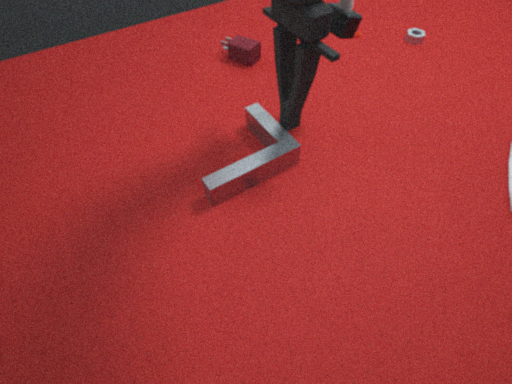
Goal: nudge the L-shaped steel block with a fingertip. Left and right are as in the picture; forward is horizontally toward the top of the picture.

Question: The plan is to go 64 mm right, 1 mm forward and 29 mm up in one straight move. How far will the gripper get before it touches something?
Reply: All the way
